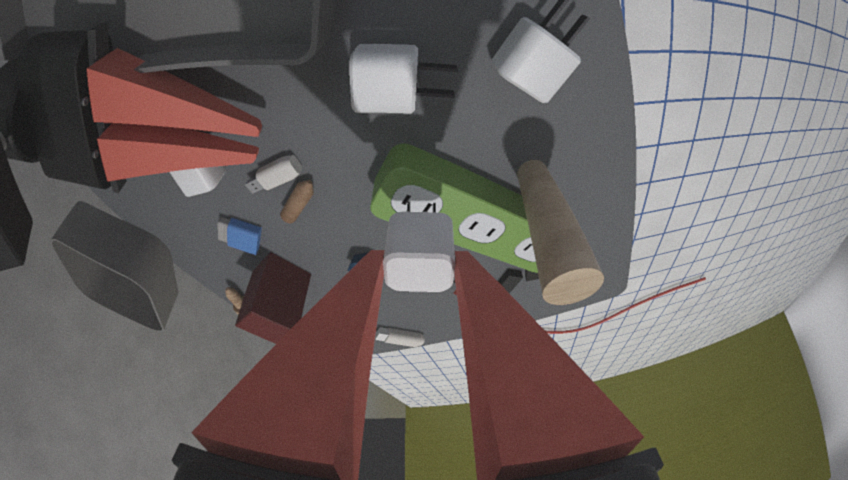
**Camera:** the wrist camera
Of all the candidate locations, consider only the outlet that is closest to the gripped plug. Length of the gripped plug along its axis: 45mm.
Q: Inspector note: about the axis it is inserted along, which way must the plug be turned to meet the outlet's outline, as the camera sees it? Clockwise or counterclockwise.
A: clockwise

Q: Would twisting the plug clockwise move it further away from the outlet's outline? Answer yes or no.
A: No

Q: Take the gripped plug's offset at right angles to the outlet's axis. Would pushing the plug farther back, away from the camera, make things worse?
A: No

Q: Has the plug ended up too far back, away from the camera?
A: No

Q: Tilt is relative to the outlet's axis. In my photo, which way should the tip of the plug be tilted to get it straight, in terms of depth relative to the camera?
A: Toward the camera

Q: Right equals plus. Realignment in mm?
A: -2 mm

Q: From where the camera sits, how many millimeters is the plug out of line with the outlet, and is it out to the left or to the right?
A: 2 mm, to the right

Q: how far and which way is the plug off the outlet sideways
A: 2 mm right
